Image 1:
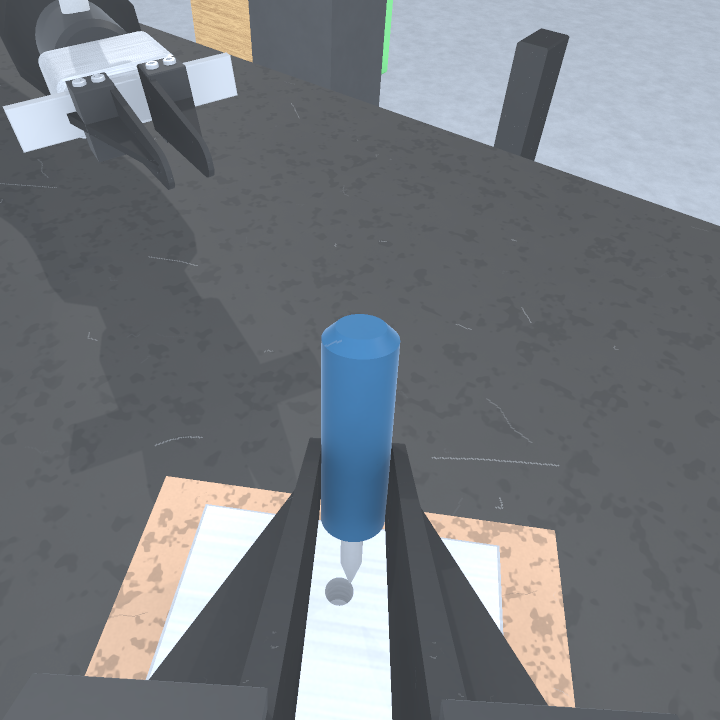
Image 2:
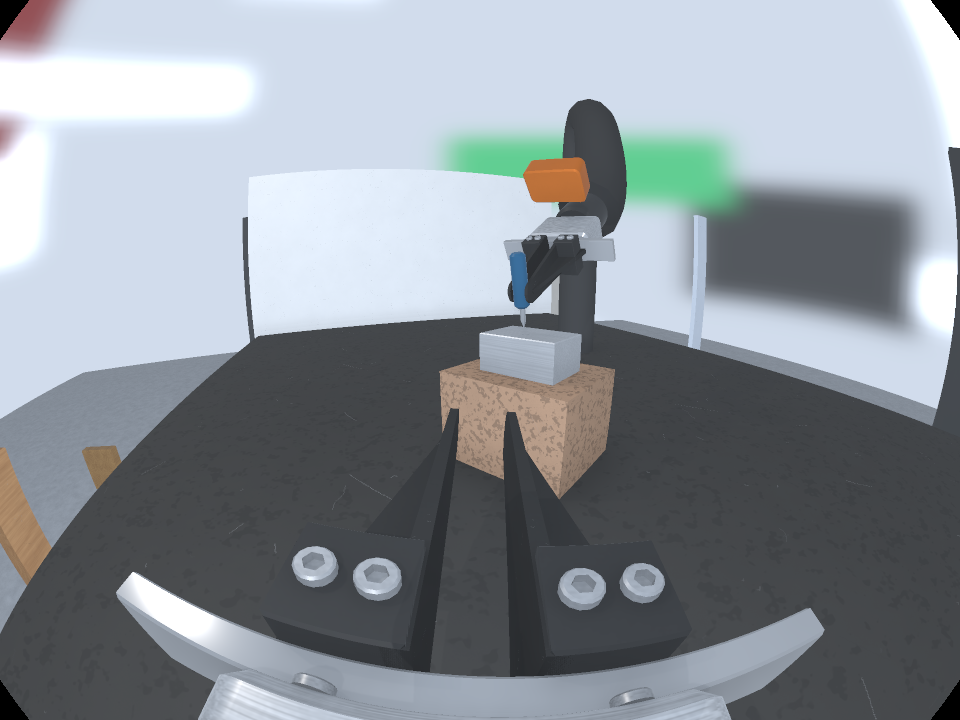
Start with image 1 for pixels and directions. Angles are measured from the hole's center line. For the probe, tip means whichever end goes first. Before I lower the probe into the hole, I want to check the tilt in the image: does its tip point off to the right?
Yes
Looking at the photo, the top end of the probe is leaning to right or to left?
left
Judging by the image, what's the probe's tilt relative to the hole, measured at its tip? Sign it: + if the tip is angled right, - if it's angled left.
1.7°
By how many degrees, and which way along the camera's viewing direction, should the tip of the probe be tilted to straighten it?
13.8° away from the camera
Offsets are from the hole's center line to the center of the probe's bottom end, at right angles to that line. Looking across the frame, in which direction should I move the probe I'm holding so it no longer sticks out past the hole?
To the left.
